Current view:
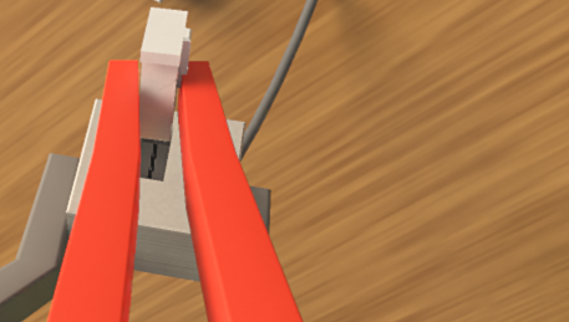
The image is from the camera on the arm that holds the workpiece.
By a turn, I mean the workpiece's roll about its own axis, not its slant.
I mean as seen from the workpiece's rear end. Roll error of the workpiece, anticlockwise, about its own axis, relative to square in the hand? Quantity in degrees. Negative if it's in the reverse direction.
-8
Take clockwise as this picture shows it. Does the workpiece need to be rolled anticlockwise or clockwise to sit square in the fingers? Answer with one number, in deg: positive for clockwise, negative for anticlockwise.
-8
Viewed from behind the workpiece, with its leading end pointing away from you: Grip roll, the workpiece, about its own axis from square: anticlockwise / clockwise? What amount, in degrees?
8 degrees clockwise
